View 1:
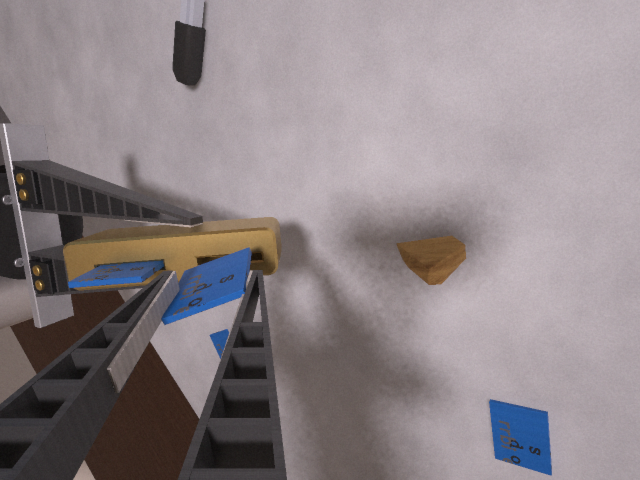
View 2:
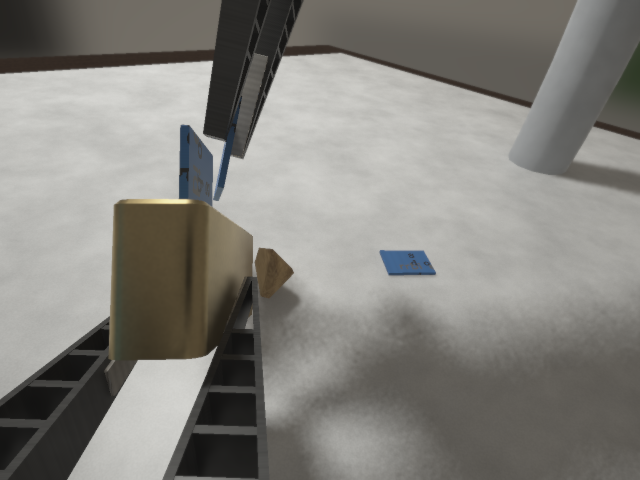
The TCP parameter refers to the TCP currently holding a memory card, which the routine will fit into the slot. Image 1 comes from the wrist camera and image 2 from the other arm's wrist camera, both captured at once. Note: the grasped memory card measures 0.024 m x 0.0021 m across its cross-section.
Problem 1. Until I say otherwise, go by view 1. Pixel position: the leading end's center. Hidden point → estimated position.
(218, 261)

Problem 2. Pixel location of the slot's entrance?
(229, 259)

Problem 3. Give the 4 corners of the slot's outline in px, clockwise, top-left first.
(196, 258), (261, 253), (262, 260), (197, 265)

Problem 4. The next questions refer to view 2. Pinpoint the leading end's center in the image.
(218, 194)

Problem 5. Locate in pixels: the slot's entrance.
(225, 230)

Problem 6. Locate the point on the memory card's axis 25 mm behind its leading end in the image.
(231, 127)

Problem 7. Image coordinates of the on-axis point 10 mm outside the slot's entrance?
(225, 201)

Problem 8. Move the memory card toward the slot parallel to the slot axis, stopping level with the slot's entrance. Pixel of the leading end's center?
(217, 229)

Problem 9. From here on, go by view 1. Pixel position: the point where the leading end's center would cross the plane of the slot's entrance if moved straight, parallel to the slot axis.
(224, 253)

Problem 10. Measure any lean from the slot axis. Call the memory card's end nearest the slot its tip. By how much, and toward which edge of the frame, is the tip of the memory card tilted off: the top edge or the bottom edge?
9° toward the top edge

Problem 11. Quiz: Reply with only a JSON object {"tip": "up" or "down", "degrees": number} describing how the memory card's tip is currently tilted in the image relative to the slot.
{"tip": "up", "degrees": 9}

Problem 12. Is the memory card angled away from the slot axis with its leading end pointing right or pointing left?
Left

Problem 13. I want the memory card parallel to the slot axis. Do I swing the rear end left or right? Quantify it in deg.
Left, 4°

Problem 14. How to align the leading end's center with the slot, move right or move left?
Right

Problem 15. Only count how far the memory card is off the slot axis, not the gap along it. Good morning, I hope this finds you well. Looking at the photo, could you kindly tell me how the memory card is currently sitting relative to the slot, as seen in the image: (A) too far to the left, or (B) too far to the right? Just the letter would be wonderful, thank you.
A

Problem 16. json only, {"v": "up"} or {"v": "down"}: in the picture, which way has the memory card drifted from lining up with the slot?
{"v": "up"}

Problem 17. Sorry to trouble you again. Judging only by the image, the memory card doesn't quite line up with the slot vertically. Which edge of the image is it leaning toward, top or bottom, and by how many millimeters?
Top, 2.3 mm

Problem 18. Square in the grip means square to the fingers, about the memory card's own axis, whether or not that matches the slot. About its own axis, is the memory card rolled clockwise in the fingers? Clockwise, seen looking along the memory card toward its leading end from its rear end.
No

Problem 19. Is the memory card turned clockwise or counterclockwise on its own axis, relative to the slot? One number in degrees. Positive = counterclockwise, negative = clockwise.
16

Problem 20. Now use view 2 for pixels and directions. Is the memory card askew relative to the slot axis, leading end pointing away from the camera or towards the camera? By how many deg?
Towards, 1°
